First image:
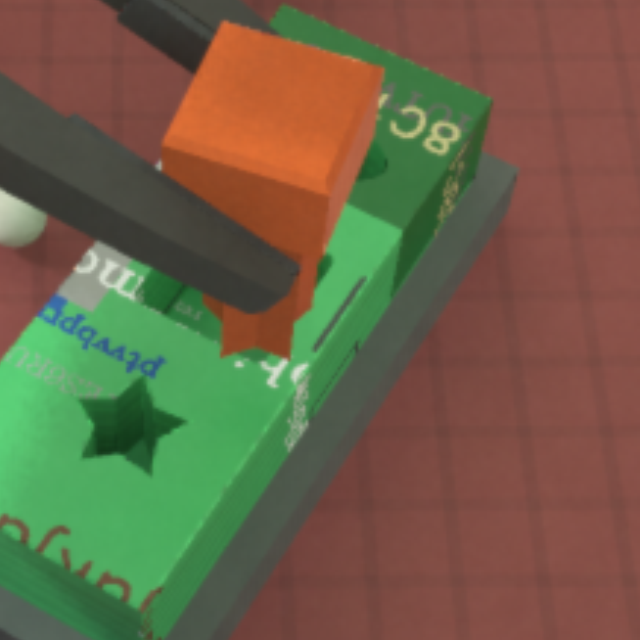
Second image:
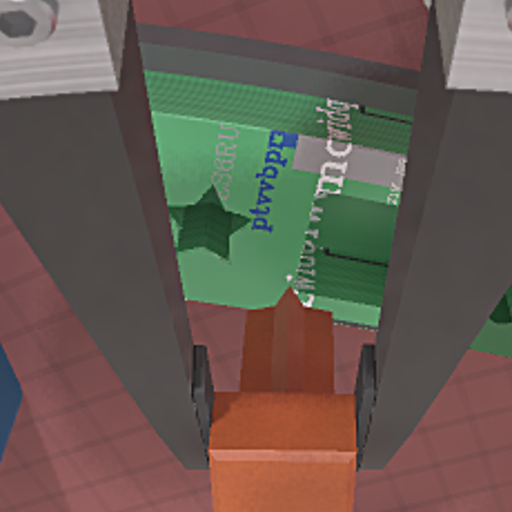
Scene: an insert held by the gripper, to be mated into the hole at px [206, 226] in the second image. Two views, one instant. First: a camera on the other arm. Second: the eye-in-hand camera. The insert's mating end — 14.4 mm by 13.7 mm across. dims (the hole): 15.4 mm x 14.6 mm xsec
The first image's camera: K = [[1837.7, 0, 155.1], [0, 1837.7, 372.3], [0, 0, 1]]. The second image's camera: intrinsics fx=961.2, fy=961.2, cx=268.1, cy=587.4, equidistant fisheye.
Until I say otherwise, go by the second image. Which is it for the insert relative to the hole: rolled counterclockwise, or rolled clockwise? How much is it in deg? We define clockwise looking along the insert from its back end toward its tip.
10.8° counterclockwise
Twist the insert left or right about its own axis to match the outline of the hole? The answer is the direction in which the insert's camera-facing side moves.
Right
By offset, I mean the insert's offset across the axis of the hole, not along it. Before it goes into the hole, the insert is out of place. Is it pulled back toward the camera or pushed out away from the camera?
Pushed out
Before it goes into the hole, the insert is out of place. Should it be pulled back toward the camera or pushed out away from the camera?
Pulled back
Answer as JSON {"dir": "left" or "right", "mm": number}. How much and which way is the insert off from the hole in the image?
{"dir": "right", "mm": 16}
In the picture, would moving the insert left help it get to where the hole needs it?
Yes
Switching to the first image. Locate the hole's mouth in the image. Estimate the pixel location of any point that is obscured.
(127, 423)
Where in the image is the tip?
(256, 320)
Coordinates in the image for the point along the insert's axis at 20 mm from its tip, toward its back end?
(264, 228)
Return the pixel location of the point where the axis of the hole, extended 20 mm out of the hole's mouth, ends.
(125, 342)
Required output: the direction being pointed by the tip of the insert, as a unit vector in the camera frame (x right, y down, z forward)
[0.00, 0.53, 0.85]
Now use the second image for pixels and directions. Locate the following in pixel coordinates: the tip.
(289, 322)
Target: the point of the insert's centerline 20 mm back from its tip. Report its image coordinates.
(286, 396)
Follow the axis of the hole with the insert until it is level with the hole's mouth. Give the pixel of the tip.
(291, 286)
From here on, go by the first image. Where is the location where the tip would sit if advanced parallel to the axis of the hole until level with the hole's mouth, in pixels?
(252, 365)
